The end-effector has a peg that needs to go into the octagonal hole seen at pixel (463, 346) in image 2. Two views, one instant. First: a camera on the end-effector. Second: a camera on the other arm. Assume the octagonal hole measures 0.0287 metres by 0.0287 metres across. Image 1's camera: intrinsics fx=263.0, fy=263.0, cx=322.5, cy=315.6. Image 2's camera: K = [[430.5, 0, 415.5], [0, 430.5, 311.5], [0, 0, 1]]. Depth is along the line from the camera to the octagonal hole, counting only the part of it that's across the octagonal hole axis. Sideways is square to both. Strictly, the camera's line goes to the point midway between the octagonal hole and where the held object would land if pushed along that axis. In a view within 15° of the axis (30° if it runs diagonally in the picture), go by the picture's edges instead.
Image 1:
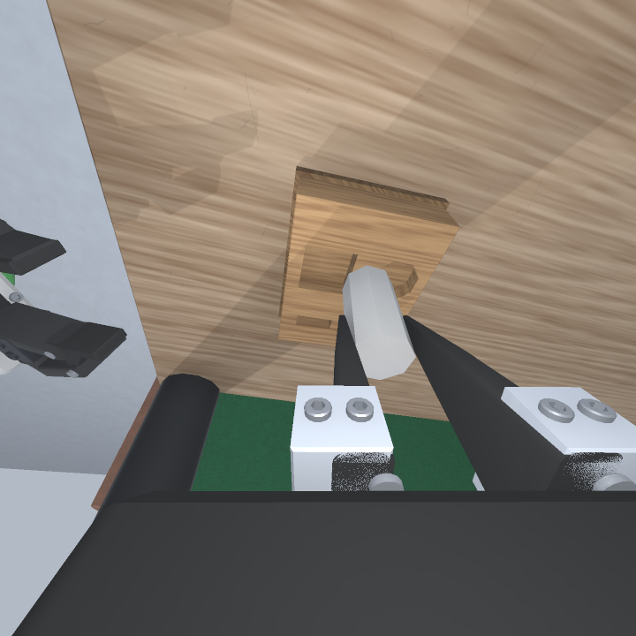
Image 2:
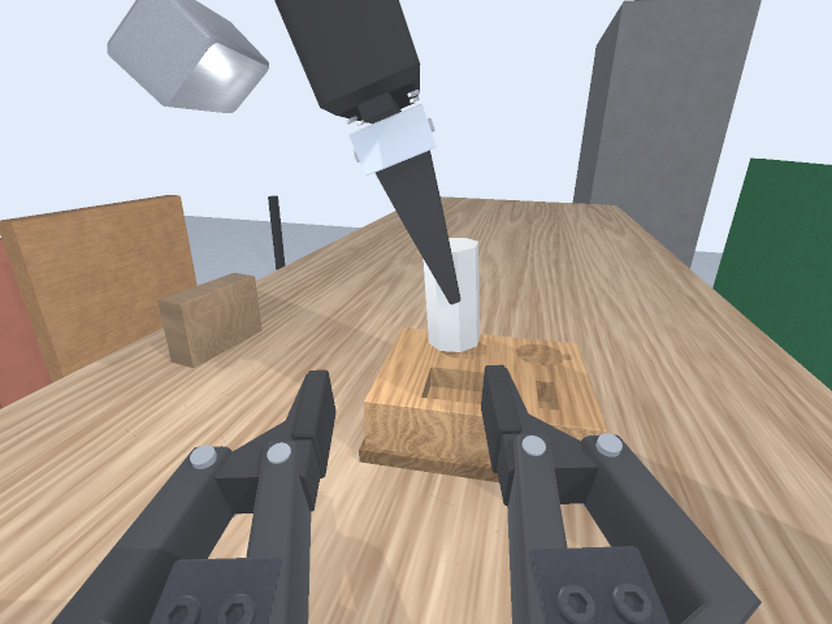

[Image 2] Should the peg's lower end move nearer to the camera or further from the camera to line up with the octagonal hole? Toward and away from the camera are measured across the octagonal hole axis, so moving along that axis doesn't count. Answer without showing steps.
Further
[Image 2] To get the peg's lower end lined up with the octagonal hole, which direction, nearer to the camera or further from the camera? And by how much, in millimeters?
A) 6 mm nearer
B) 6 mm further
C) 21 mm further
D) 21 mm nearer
C
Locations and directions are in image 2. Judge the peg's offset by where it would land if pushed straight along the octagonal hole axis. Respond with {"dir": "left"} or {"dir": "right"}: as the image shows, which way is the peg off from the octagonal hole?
{"dir": "left"}
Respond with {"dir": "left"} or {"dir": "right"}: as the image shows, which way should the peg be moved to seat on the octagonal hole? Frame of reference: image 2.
{"dir": "right"}
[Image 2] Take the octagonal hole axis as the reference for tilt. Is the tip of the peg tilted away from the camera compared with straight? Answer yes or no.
yes
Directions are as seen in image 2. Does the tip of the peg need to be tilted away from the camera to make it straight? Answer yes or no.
no
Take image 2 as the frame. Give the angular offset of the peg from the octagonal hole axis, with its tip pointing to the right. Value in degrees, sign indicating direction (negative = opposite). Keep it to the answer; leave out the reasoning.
4.8
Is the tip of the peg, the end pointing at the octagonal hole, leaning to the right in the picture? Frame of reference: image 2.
Yes
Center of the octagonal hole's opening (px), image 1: (393, 283)
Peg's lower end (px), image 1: (367, 287)
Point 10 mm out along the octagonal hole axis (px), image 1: (397, 293)
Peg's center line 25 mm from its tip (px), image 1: (372, 314)
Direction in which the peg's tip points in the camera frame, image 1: [0.02, -0.64, 0.77]
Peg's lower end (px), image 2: (454, 339)
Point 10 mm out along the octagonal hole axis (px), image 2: (464, 332)
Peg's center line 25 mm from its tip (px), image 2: (452, 298)
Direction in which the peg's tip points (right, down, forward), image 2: [0.07, 0.91, 0.40]
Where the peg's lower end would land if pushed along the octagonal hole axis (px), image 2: (453, 362)
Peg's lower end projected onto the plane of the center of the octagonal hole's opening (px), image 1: (364, 272)
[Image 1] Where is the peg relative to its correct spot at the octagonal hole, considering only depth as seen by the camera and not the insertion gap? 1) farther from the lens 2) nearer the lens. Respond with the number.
2
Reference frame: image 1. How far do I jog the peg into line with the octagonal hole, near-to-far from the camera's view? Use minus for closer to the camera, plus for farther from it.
+14 mm
